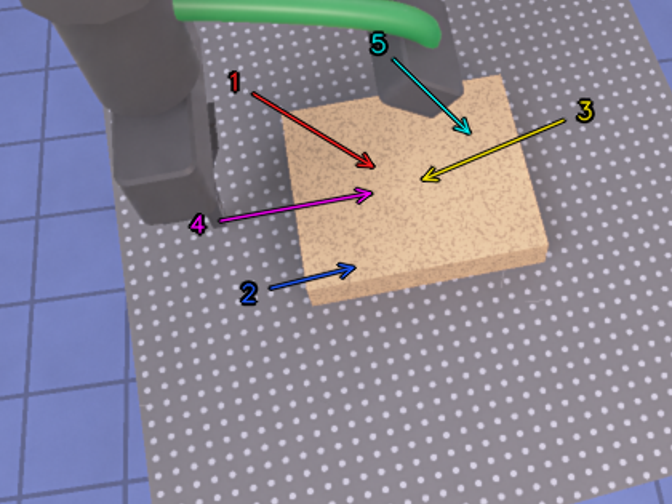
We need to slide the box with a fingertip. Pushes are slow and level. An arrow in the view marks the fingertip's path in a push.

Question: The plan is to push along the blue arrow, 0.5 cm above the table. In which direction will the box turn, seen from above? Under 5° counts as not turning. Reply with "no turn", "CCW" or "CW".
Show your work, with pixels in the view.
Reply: The push goes from (270, 288) to (353, 267).
In the view, it goes mostly right.
The center of mass is at (410, 185). Projected to the push's height, it's at (410, 190).
The push's line passes below the center of mass.
Pushing right, below the center of mass, turns it counterclockwise.
Answer: CCW
